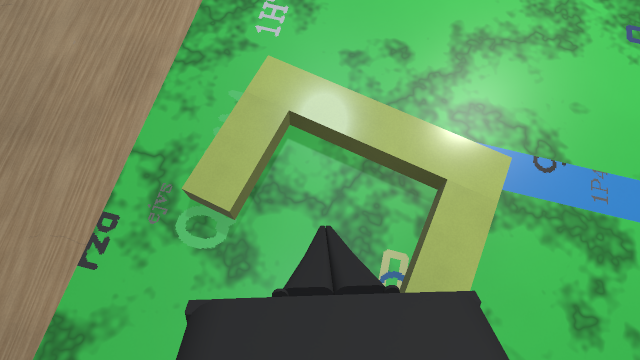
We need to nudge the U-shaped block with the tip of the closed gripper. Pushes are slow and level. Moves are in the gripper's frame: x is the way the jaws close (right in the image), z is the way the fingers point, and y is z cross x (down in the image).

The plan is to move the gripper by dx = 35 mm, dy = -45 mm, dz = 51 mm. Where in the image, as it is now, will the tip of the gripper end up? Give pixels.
(389, 98)

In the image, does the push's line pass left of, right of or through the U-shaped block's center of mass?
Through it

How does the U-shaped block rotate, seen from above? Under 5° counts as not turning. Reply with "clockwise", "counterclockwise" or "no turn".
no turn
